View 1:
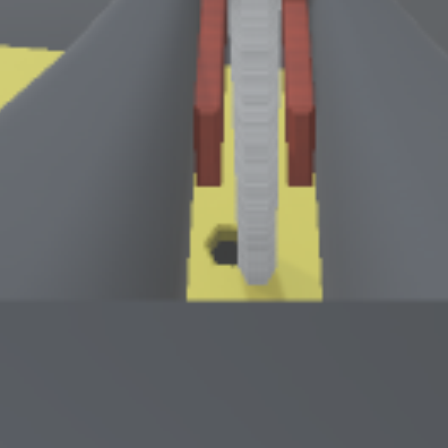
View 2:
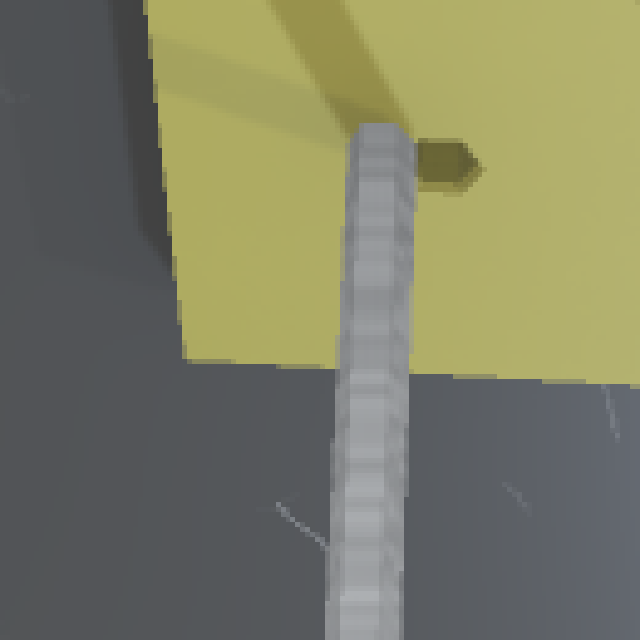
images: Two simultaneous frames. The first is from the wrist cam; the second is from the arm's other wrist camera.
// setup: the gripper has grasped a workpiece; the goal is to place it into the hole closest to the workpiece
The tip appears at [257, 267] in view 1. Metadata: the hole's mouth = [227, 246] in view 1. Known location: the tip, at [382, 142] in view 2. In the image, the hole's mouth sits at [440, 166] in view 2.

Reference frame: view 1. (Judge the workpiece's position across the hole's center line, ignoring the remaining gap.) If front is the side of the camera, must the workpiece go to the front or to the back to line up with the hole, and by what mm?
To the back, 2.1 mm.
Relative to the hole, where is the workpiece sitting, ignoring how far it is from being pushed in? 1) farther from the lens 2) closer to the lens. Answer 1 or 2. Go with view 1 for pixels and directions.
2
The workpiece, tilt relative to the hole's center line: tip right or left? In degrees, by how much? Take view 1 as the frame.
0 deg
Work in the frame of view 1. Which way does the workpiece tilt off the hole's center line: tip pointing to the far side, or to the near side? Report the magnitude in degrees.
far side, 1 deg
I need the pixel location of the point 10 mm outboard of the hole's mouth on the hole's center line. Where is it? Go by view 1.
[226, 208]
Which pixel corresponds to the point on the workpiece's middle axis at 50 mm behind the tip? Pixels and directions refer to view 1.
[255, 55]
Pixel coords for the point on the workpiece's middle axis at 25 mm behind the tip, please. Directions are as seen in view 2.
[364, 571]
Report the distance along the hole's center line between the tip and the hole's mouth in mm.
0.2 mm
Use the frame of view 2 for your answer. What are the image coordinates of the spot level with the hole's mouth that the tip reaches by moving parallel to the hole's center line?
[382, 139]
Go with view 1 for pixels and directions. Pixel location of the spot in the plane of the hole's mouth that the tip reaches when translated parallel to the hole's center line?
[257, 268]
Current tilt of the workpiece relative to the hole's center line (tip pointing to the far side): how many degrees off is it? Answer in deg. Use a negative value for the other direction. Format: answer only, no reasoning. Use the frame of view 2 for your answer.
1
